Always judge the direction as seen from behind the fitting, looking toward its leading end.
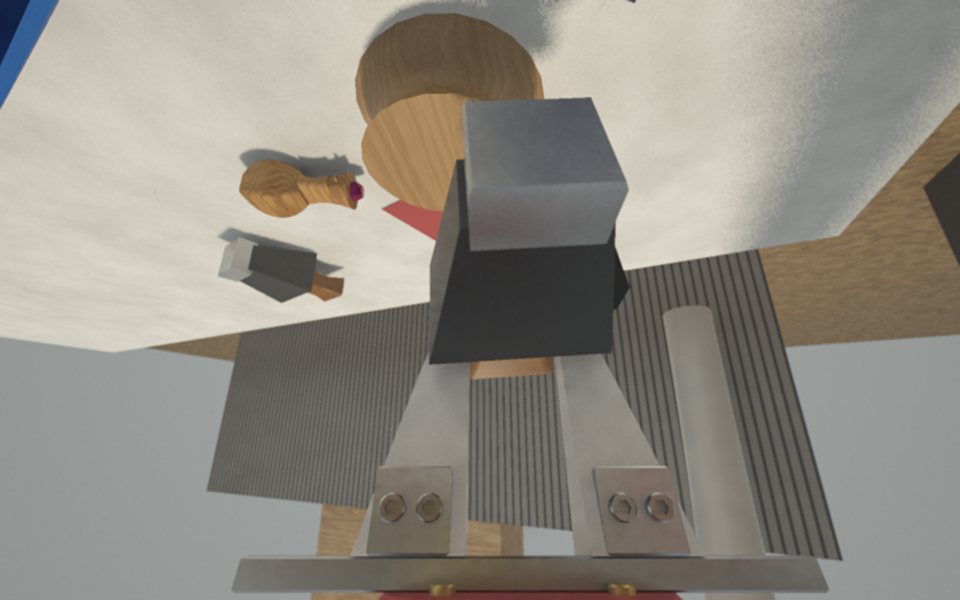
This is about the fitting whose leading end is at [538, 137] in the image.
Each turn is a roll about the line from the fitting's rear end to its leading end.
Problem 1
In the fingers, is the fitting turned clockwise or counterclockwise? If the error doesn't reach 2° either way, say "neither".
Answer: clockwise
